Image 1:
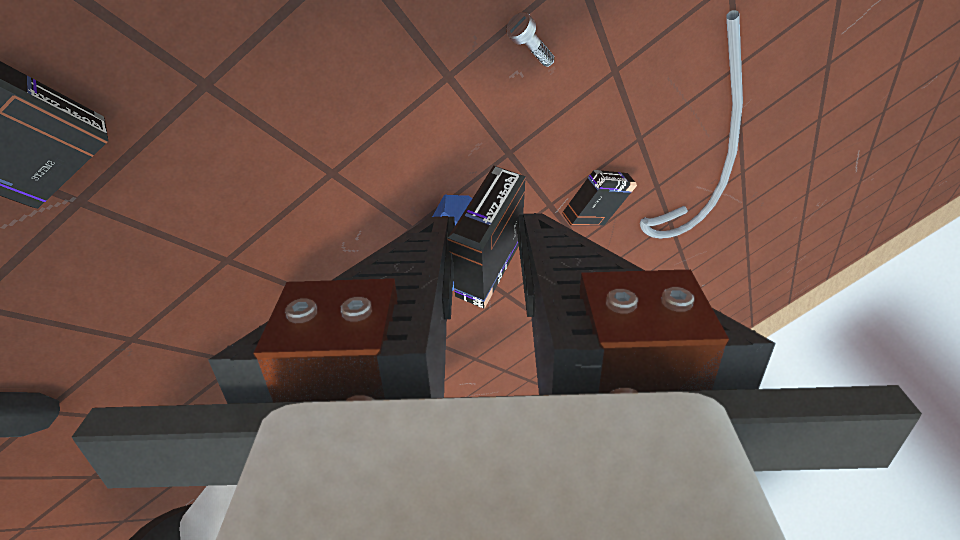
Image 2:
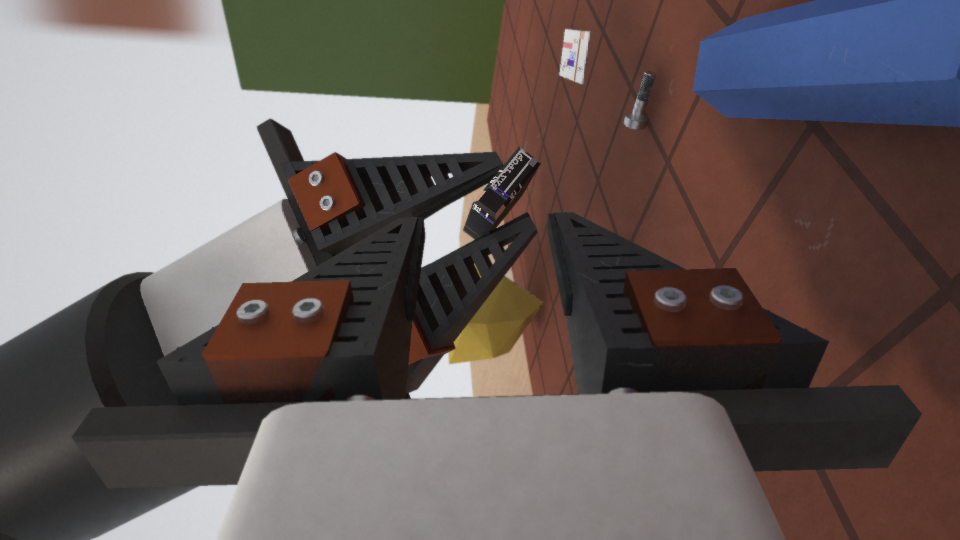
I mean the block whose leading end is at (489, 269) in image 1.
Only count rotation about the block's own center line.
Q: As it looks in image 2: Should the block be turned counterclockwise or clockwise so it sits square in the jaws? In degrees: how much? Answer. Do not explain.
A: Clockwise, 27 degrees
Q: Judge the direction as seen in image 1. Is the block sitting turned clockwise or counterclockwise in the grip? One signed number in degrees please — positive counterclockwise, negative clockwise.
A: -27
